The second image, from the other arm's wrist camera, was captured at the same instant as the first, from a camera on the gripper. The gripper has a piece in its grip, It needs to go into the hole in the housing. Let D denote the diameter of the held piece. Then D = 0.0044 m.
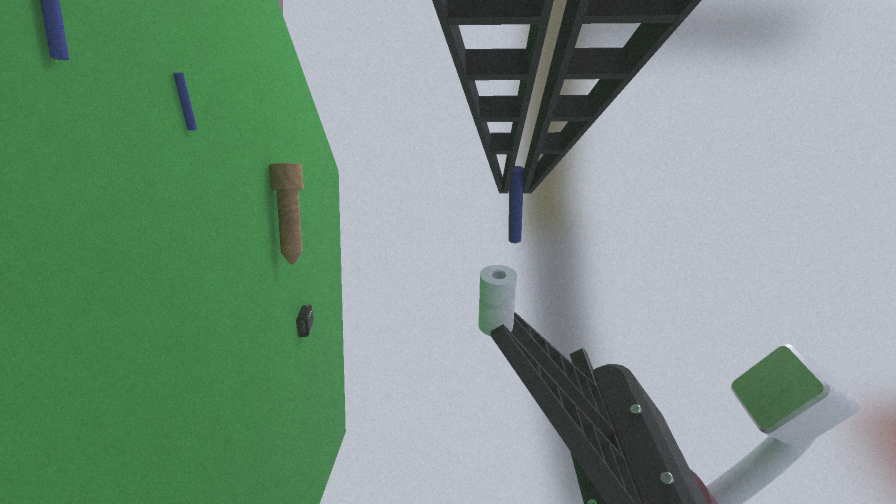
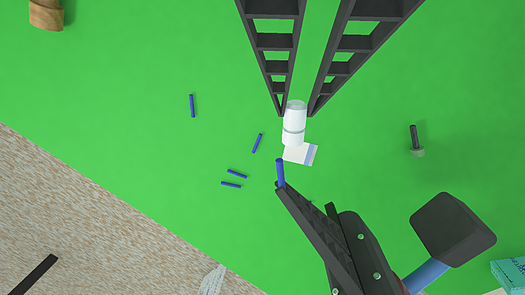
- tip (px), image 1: (514, 239)
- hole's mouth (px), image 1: (498, 274)
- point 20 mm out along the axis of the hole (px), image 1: (501, 221)
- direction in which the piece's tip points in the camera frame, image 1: [0.07, 0.78, 0.62]
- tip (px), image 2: (279, 160)
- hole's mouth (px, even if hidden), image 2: (292, 141)
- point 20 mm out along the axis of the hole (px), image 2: (289, 169)
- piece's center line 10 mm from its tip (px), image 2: (280, 173)
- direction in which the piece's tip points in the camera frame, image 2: [-0.12, -0.82, -0.56]
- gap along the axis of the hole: 9.2 mm
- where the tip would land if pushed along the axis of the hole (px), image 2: (280, 146)
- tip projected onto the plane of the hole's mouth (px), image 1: (513, 262)

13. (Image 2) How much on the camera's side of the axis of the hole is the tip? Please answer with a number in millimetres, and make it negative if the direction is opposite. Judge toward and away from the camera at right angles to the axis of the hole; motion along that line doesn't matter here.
6.7

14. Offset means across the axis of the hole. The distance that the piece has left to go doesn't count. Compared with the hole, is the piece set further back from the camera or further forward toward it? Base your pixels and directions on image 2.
Further forward

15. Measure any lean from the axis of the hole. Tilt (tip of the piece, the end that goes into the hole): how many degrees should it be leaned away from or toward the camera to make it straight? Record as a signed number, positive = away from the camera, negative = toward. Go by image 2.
5°

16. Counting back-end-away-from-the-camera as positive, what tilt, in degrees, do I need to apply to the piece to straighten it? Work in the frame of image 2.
-5 degrees

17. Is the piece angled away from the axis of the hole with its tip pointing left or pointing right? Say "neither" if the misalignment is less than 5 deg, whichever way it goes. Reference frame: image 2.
left

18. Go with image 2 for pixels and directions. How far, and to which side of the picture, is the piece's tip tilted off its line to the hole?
8° to the left

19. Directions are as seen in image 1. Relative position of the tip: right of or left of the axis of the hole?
right

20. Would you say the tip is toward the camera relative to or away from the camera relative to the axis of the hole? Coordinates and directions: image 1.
away

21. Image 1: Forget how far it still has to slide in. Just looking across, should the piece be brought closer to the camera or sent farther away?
closer
